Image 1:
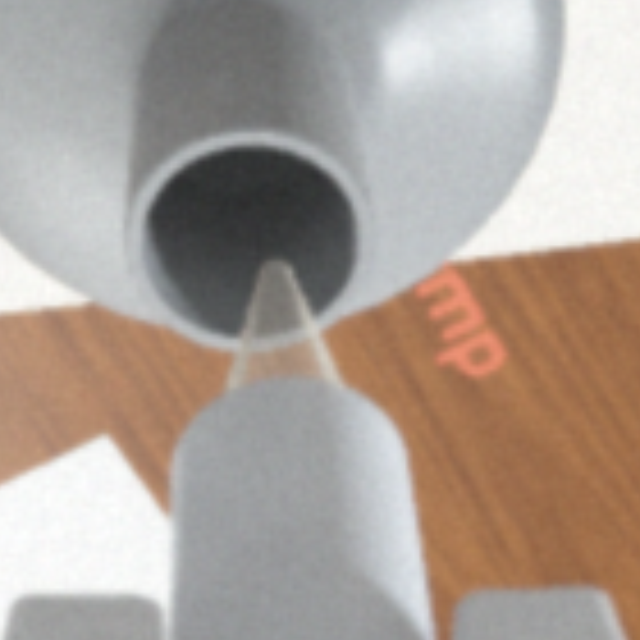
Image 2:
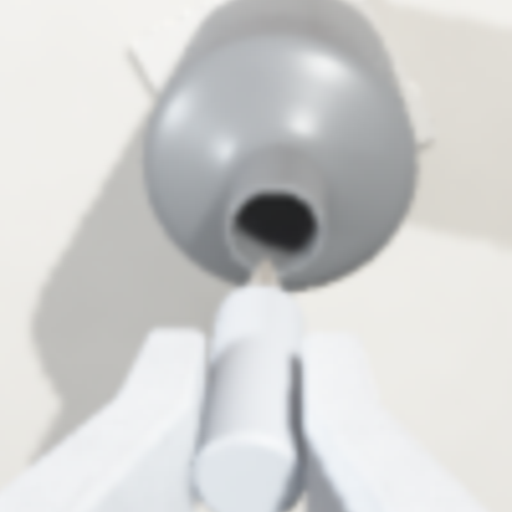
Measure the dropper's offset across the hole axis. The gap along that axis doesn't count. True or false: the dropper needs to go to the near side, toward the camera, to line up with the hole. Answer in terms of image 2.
True
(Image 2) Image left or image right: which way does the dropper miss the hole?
Image left
